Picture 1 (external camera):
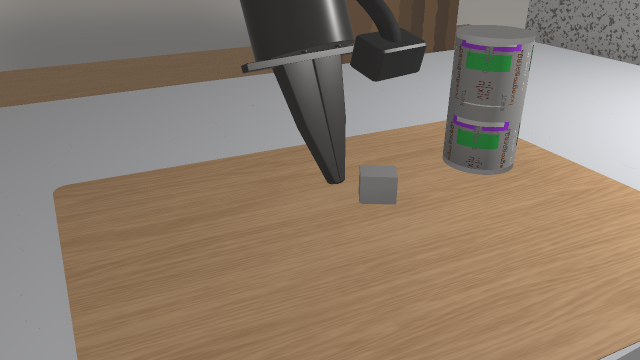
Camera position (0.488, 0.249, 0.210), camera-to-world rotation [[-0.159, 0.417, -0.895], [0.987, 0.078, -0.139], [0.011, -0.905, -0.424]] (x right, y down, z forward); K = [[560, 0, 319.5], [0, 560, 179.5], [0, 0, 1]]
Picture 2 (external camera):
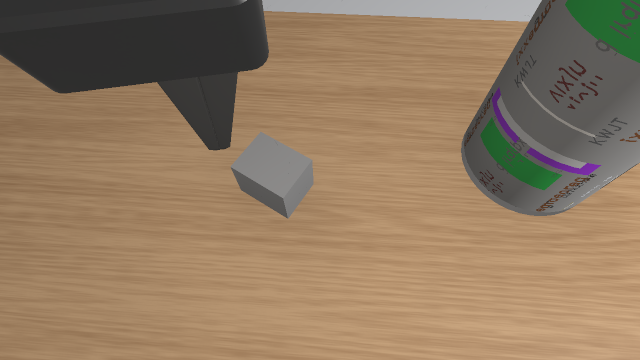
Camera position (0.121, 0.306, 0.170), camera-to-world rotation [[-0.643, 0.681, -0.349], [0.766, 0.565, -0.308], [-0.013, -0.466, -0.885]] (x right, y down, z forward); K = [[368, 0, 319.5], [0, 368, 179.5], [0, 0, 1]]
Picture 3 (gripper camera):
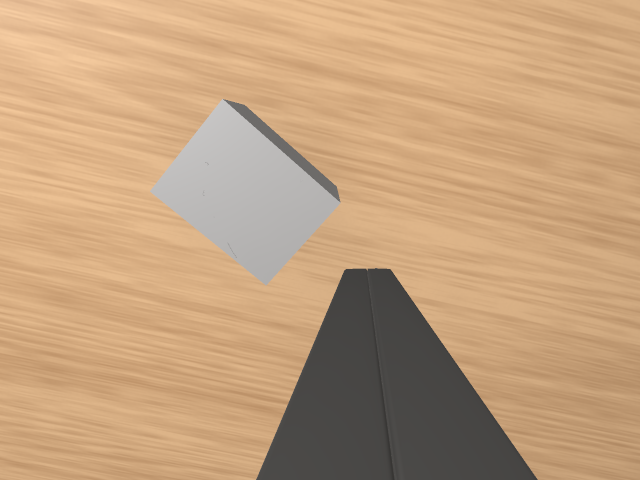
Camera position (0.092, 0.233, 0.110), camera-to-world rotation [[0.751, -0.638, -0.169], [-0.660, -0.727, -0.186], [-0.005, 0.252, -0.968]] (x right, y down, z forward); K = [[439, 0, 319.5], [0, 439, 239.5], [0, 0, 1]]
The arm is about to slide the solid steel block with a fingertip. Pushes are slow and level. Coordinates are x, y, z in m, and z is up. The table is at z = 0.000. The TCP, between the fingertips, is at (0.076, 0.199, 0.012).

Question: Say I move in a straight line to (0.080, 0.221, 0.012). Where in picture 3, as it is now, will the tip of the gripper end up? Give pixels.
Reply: (316, 201)

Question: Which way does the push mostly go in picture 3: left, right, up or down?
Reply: up

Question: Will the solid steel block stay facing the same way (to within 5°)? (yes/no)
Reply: no

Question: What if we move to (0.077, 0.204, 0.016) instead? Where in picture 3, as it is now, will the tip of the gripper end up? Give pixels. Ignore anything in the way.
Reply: (356, 268)

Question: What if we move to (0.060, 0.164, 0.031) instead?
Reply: (420, 473)

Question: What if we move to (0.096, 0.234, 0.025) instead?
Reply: (334, 106)

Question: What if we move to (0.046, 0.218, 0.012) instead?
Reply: (218, 303)
